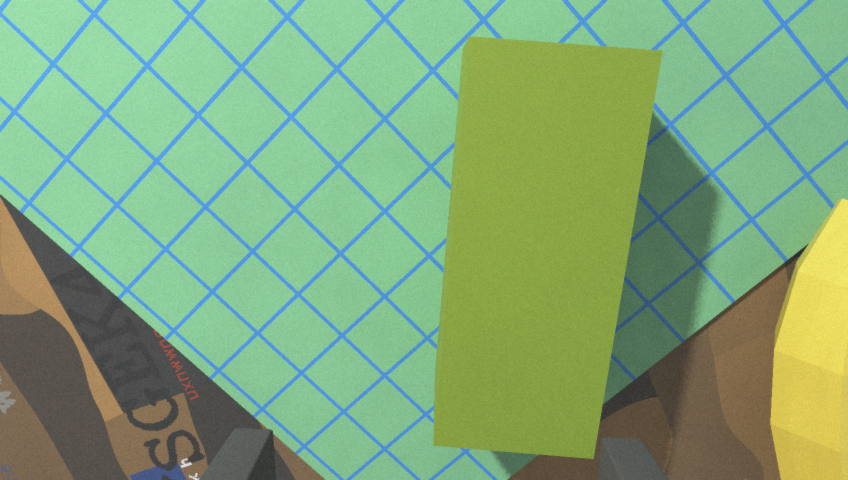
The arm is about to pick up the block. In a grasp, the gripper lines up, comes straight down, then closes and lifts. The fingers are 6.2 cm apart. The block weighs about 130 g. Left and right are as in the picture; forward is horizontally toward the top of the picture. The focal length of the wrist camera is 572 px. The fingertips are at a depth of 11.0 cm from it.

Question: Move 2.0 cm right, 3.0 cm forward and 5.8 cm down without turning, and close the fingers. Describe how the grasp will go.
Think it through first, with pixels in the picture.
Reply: Open fingertips: [400, 247] and [624, 251]
Their height above the table: 0.9 cm
Way in: clear.
The fingers overlap it by 2.9 cm from their tips.
Width at the pads: 4.0 cm
Once gripped, the pads press on it head-on.
Weight: about 130 g
Center of mass: [525, 245], 0.4 cm horizontally from the middle of where it's gripped
The pads can hold that.
Answer: It's held firmly, and lifts cleanly.
